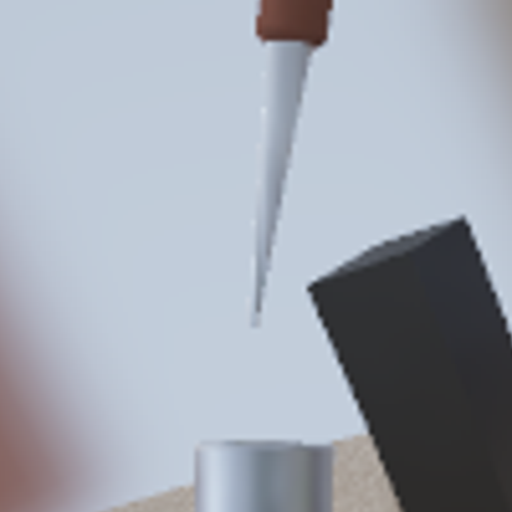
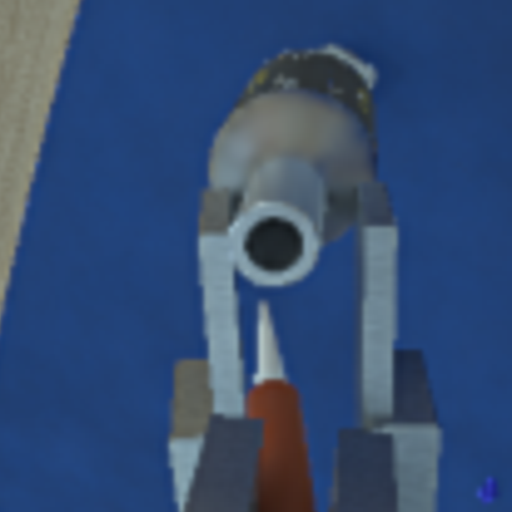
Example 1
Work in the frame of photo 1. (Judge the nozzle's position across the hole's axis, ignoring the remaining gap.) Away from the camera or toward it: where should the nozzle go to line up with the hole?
Away from it
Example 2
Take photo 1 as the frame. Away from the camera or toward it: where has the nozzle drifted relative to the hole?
Toward it
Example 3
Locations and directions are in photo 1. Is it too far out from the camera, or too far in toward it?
Too far in toward the camera, 7.0 mm.
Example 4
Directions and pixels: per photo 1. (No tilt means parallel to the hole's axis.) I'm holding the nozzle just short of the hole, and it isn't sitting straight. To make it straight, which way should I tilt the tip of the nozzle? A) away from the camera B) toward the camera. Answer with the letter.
B
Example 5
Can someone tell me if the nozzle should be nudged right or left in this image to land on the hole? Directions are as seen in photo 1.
It should be nudged right.
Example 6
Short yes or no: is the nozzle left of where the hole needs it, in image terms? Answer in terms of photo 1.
Yes
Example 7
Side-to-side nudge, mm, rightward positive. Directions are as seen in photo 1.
1.5 mm
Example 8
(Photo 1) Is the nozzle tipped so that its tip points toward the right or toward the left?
Its tip points toward the left.
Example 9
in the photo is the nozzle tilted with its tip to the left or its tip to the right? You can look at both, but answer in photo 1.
left
